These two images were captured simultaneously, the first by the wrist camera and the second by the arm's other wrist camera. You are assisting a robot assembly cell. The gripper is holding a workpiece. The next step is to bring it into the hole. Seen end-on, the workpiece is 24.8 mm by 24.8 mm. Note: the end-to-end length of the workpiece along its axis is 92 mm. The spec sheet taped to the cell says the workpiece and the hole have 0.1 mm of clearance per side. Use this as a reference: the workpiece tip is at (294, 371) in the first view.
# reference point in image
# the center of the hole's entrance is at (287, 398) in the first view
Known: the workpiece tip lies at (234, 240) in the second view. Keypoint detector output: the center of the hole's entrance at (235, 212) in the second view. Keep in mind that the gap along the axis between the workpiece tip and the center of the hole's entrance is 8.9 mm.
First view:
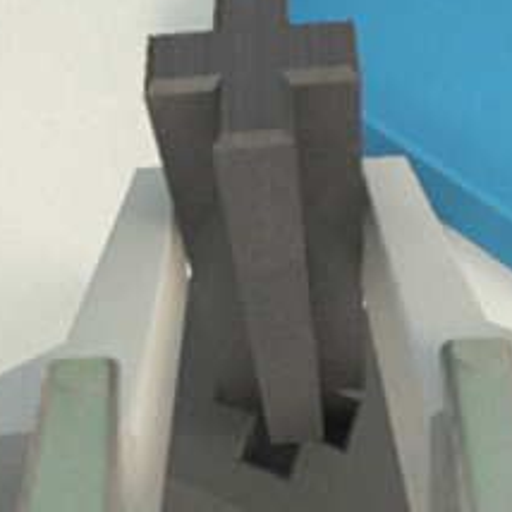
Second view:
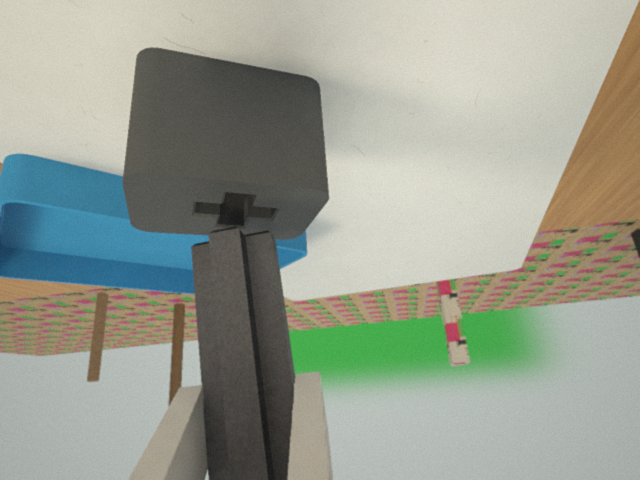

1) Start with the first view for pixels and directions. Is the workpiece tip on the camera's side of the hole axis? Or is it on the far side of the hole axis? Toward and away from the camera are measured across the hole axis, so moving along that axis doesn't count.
far side
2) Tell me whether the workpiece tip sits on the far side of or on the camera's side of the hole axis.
far side
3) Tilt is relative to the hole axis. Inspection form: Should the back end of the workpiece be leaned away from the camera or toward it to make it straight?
The back end should be leaned 2° toward the camera.
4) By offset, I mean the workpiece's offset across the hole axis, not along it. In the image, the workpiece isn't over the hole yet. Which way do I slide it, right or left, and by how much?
Left, 1 mm
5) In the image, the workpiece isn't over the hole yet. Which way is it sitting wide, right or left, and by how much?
Right, 1 mm
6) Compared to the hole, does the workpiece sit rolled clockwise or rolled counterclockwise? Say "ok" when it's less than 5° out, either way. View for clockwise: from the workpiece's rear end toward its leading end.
counterclockwise
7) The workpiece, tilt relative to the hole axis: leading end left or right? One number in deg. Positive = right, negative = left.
6
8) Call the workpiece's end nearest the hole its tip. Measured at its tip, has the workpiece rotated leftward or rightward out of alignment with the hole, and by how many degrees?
Rightward, 6°
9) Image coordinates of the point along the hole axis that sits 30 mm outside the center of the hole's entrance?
(295, 334)
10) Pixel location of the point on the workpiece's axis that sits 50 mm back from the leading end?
(275, 232)
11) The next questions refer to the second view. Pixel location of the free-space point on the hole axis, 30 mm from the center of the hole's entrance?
(235, 305)
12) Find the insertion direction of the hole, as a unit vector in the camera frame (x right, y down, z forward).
[-0.07, -0.93, 0.35]
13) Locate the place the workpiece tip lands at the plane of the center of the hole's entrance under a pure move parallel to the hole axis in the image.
(234, 214)
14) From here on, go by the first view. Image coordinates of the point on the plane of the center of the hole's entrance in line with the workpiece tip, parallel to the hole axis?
(292, 389)
